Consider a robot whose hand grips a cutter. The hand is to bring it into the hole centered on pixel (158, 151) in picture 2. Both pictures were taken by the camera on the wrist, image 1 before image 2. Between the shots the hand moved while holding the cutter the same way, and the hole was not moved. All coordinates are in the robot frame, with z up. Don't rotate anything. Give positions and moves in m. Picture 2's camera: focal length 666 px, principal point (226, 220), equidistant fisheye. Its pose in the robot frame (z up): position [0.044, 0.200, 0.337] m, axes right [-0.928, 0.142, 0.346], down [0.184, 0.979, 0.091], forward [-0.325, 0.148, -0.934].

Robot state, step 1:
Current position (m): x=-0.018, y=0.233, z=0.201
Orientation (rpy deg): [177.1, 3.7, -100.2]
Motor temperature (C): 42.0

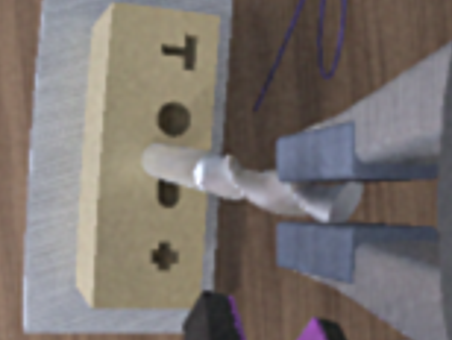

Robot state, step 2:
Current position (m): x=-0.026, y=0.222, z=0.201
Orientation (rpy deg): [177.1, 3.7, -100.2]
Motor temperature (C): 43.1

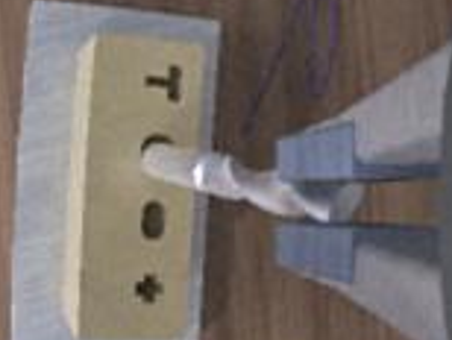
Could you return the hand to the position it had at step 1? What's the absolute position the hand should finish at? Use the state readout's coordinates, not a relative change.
x=-0.018, y=0.233, z=0.201
